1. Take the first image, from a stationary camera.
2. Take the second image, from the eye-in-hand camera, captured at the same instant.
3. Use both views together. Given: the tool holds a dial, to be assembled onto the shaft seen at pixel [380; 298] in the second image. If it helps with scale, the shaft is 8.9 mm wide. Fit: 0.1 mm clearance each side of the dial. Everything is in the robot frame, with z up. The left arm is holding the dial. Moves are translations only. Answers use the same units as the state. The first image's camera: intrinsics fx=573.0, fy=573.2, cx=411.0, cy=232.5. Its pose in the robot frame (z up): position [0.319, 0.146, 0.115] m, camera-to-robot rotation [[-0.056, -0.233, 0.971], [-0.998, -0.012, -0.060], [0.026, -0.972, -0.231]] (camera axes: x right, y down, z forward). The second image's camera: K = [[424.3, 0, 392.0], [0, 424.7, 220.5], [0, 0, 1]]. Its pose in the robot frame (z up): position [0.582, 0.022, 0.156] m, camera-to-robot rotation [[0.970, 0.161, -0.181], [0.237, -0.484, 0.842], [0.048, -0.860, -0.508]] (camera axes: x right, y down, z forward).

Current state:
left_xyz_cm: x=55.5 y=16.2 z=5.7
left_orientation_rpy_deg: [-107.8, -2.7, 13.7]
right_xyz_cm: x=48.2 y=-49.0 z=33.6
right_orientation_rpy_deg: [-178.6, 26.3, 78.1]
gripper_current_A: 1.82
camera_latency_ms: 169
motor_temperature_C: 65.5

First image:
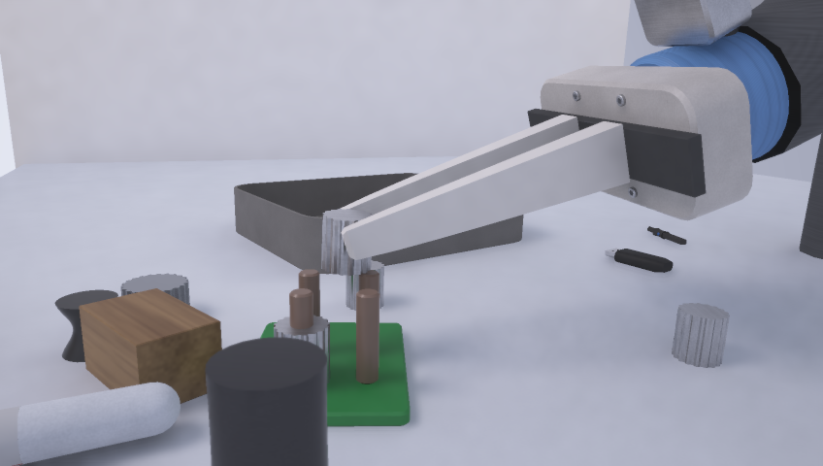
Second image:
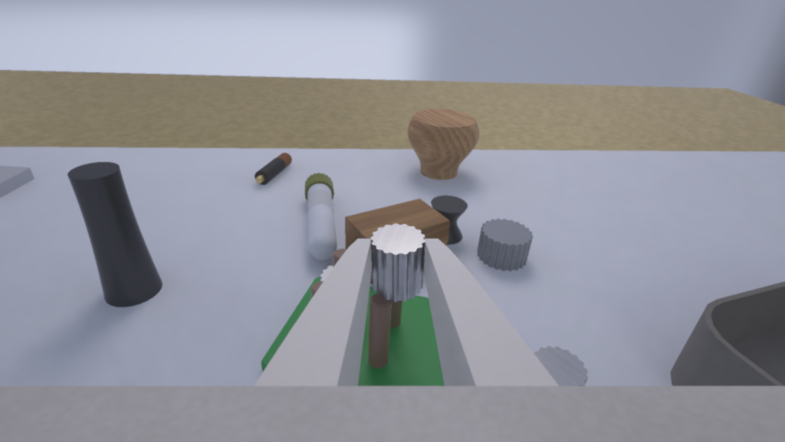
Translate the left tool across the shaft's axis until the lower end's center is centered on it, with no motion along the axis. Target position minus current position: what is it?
x=-0.5 y=-1.0 z=0.0
